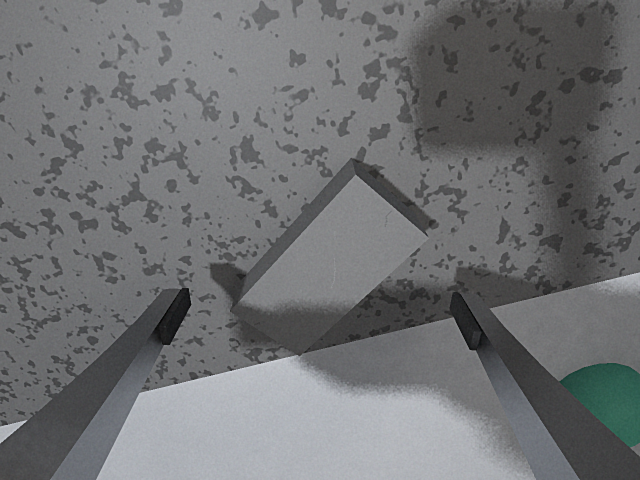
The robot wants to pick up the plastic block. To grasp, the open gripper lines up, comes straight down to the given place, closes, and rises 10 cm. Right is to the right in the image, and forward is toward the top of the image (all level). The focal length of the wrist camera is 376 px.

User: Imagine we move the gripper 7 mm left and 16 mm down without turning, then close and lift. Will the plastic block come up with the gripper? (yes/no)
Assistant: yes

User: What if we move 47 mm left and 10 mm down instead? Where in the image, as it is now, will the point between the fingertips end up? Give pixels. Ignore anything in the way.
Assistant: [190, 280]

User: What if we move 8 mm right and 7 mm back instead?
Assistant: [342, 315]

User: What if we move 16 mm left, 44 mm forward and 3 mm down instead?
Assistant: [264, 164]

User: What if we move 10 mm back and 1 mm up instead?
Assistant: [320, 323]
